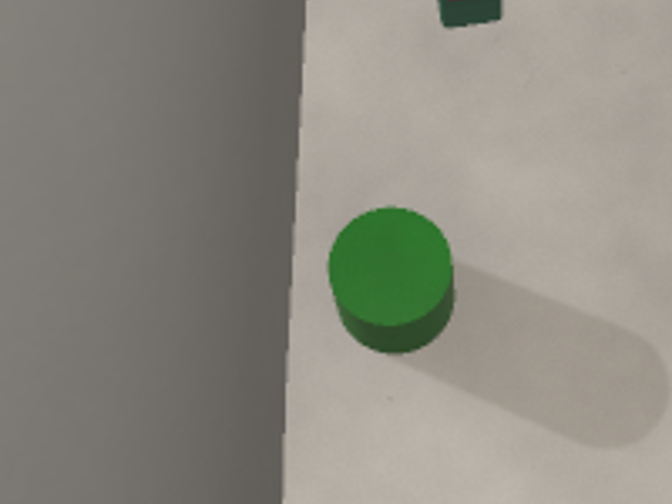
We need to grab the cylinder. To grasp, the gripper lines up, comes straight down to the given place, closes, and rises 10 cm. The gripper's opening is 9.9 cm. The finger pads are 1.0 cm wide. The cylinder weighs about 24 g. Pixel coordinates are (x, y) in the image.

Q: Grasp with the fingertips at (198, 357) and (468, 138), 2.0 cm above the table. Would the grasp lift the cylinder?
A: No.
